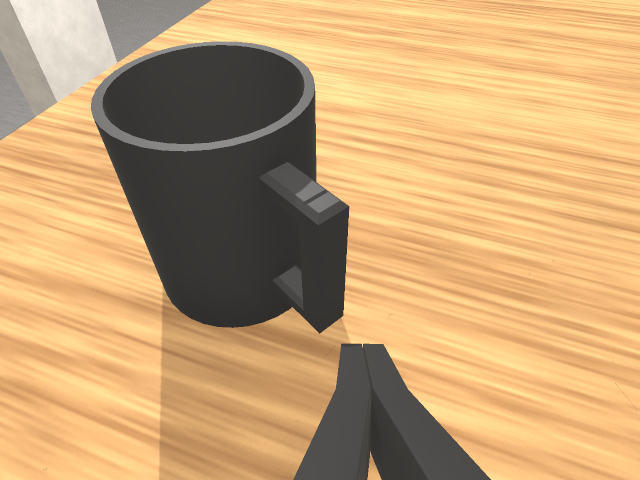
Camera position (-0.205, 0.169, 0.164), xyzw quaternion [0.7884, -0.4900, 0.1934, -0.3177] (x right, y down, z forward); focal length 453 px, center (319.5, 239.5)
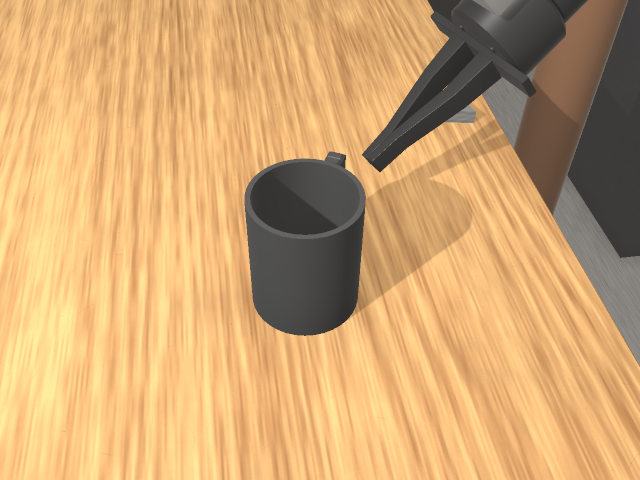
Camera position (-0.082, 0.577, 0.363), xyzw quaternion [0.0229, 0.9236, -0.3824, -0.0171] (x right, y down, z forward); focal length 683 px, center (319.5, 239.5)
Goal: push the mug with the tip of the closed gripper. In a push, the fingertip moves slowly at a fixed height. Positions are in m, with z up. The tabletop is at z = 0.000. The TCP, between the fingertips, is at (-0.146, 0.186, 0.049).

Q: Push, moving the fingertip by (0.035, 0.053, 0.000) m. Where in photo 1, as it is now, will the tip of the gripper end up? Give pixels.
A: (264, 231)

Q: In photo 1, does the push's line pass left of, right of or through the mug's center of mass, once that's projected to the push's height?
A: Through it

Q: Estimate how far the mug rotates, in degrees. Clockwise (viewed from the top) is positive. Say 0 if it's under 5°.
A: 0
